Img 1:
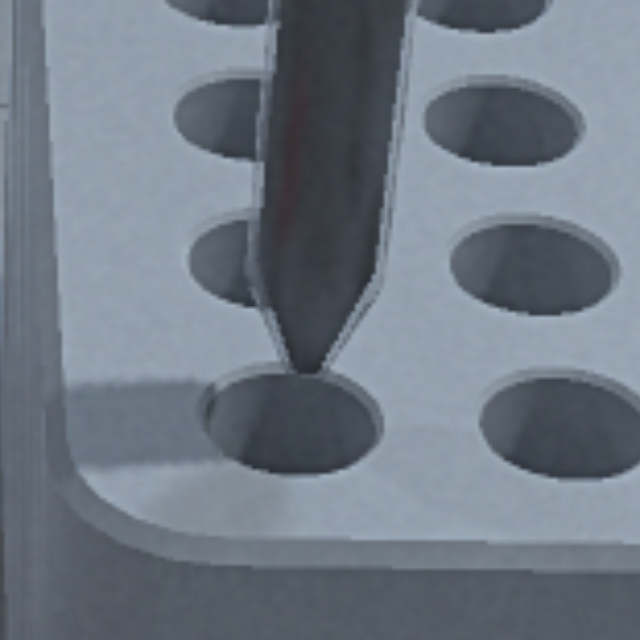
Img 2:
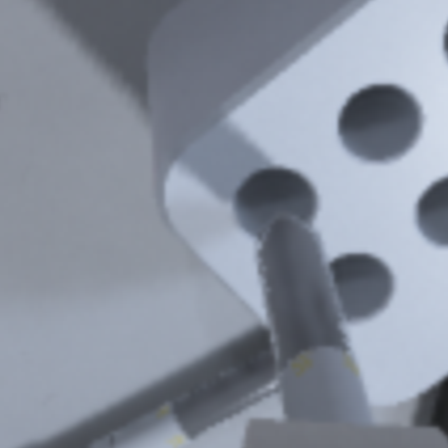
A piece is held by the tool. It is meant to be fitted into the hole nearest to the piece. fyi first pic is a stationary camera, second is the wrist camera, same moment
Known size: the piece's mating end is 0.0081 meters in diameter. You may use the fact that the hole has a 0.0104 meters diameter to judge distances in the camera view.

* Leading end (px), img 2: [281, 218]
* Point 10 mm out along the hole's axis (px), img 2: [284, 244]
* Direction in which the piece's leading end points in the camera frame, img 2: [0.01, -0.28, 0.96]
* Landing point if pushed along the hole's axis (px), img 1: [300, 415]
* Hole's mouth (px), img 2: [274, 205]

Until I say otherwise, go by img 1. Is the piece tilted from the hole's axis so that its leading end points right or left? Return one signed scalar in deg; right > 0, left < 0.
0
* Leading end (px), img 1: [304, 377]
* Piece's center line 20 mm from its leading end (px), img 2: [301, 302]
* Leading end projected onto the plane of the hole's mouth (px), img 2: [279, 207]

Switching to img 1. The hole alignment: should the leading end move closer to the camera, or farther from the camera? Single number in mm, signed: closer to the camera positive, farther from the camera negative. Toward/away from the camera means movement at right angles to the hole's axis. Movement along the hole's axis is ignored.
0.3
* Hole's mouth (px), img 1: [290, 418]
